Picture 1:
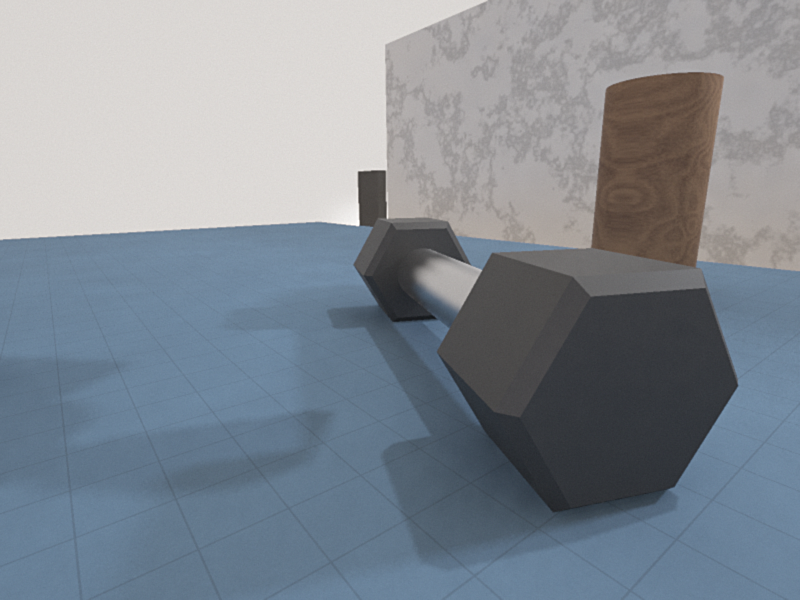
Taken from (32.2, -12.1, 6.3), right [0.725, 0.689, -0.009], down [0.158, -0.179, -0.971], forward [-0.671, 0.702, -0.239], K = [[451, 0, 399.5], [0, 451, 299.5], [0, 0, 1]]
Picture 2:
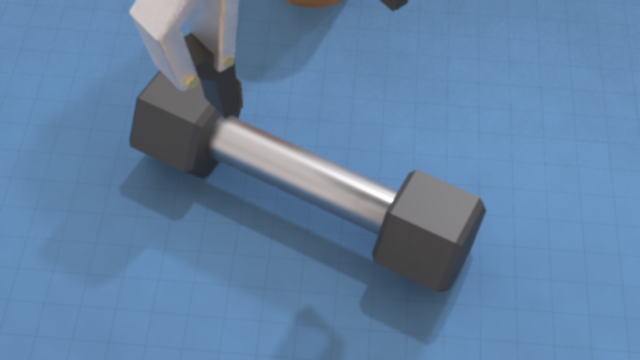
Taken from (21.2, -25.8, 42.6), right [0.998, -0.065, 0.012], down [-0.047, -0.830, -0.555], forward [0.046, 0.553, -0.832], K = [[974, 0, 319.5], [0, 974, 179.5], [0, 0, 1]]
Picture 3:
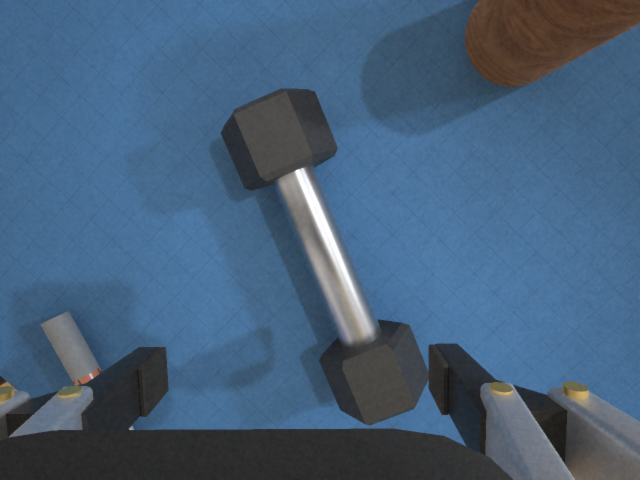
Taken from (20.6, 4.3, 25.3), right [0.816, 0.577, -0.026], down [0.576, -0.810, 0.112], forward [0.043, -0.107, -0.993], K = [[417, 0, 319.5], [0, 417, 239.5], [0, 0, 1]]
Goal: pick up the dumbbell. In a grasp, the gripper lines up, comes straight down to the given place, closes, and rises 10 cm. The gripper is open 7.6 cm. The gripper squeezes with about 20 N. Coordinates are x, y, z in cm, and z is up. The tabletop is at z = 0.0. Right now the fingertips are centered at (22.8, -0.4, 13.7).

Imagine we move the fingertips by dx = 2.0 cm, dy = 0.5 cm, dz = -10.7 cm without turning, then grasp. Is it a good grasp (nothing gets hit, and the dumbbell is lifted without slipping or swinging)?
No.

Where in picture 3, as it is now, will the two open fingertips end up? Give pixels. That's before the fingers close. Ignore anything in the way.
(278, 300) and (417, 298)
